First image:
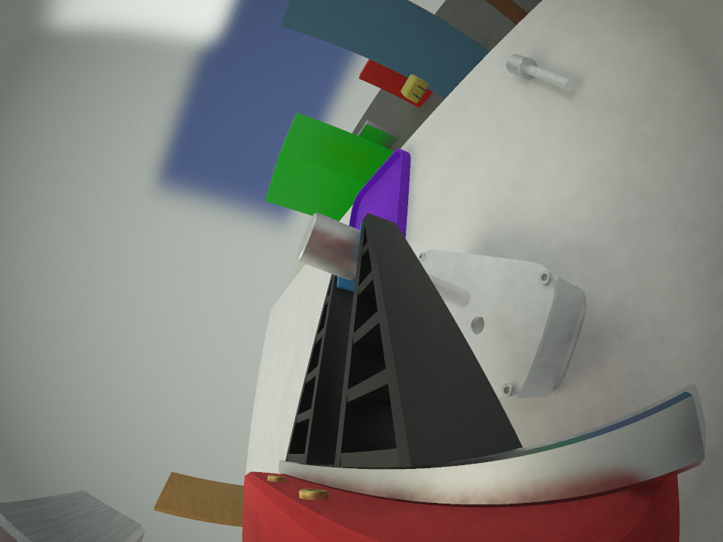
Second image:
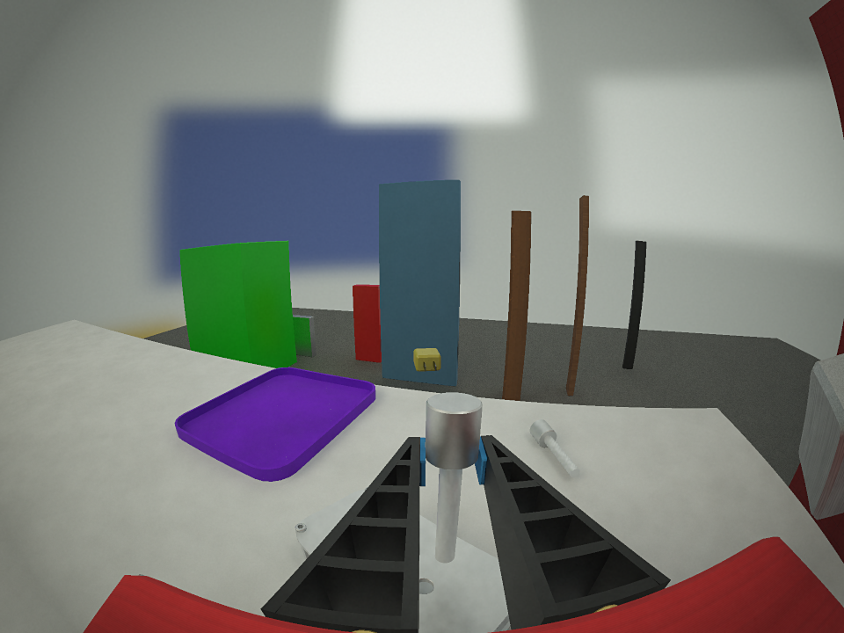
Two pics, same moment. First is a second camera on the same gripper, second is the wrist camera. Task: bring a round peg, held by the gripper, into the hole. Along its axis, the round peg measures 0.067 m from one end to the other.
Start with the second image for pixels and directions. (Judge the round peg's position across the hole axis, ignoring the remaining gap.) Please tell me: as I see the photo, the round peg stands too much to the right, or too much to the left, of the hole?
Too much to the right
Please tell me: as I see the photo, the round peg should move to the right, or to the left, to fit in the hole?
To the left
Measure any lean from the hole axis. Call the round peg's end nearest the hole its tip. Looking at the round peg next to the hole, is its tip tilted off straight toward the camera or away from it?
Its tip is tilted off toward the camera.
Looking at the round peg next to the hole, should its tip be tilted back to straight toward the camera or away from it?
Its tip should be tilted back away from the camera.
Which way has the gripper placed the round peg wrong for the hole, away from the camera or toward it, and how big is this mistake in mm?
Away from the camera, 5.8 mm.
